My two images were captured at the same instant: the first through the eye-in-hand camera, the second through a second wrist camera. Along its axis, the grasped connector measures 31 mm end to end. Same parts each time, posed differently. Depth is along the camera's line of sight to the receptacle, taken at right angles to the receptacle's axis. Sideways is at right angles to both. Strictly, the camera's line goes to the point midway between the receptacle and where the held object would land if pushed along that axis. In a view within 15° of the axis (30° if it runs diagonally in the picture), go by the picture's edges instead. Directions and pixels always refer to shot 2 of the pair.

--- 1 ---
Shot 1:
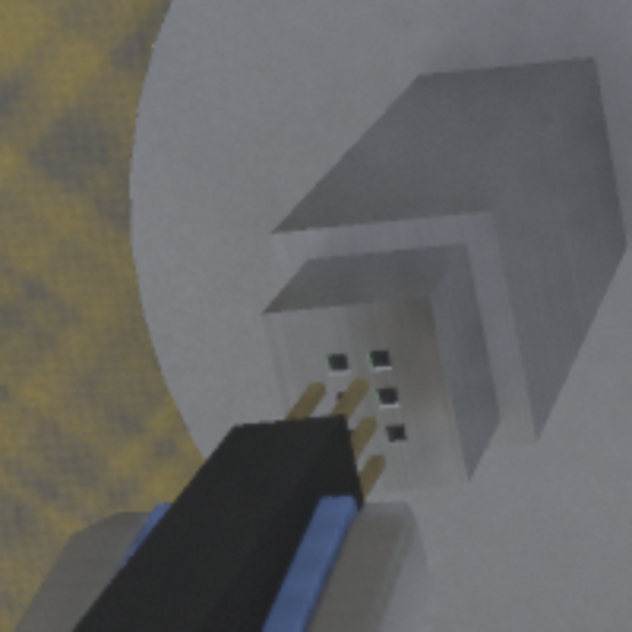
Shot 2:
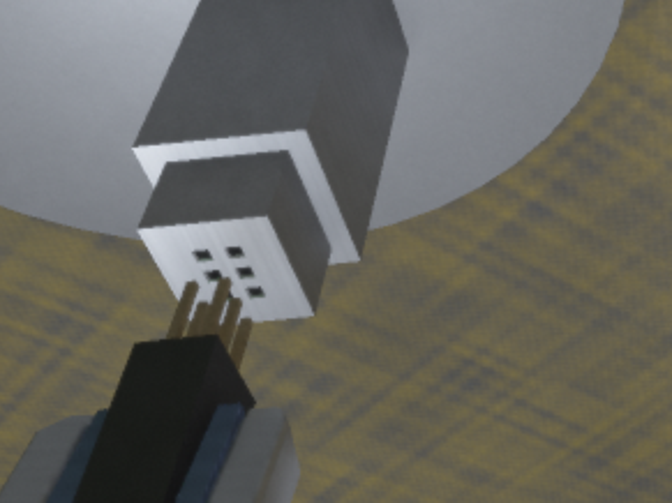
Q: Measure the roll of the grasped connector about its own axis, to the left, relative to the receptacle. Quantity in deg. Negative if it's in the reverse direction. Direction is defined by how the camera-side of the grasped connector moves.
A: 0
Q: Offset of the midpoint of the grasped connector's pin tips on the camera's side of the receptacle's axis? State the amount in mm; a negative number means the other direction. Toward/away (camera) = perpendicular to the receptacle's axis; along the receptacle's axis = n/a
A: 0.0

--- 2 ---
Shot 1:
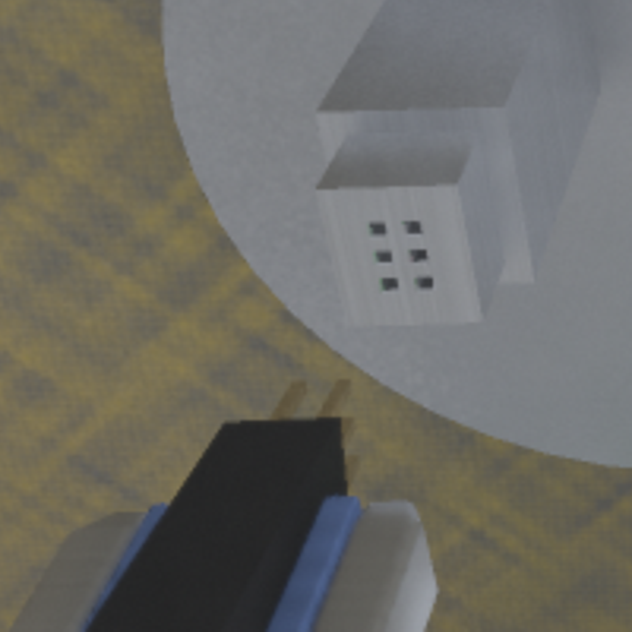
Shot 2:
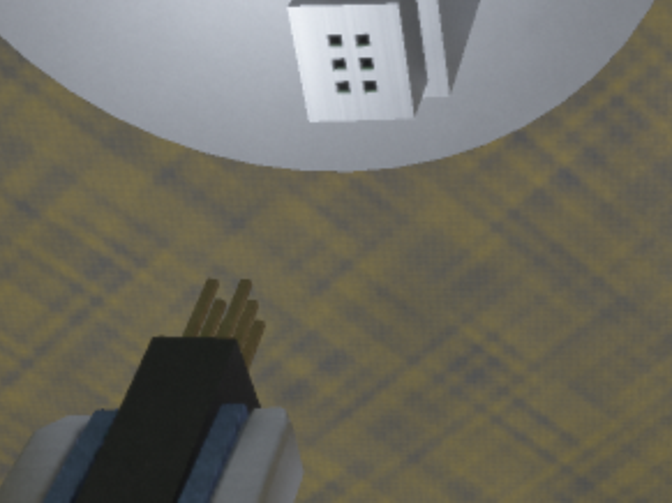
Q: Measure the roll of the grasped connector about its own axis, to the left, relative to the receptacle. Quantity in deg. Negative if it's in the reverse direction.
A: -2
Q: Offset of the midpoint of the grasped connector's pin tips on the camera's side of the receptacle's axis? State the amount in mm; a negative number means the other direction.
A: -8.2

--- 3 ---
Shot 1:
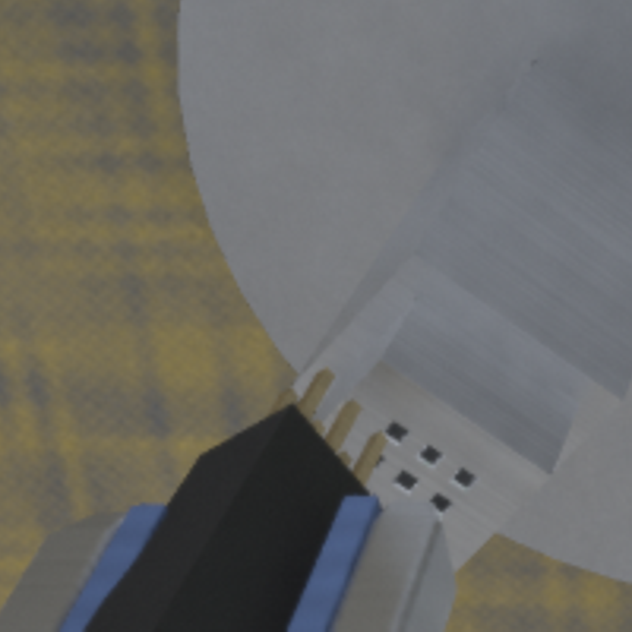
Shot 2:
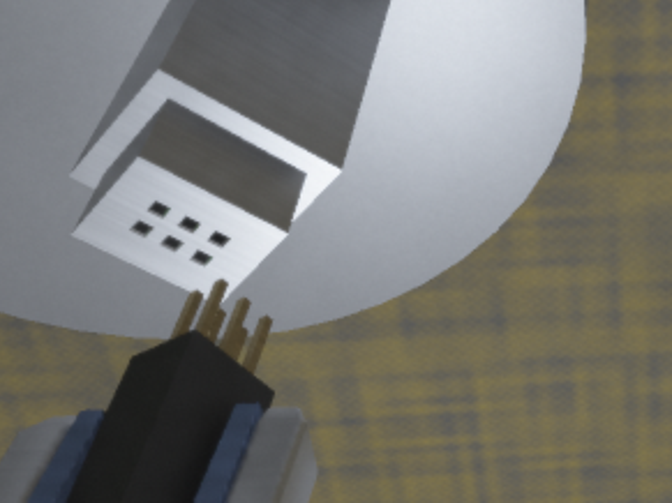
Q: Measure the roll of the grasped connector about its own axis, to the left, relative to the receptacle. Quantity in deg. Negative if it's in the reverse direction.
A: -18
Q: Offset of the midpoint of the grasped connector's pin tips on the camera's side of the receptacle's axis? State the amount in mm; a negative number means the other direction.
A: -3.7
